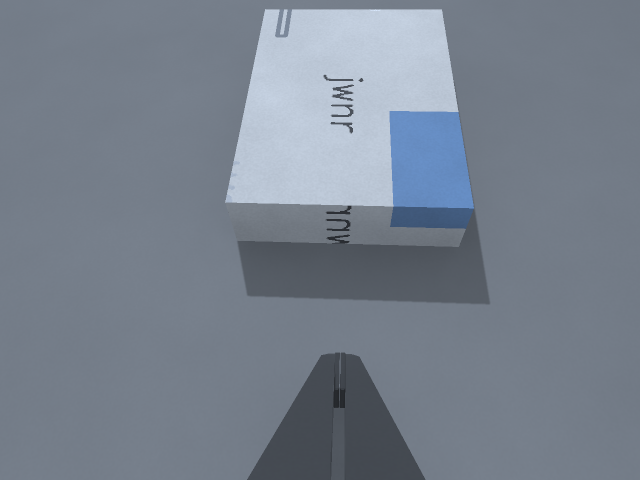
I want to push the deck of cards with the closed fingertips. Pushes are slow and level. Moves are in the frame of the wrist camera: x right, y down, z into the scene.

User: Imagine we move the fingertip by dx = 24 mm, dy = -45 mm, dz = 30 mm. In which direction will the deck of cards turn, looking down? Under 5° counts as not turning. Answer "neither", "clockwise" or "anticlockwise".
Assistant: anticlockwise
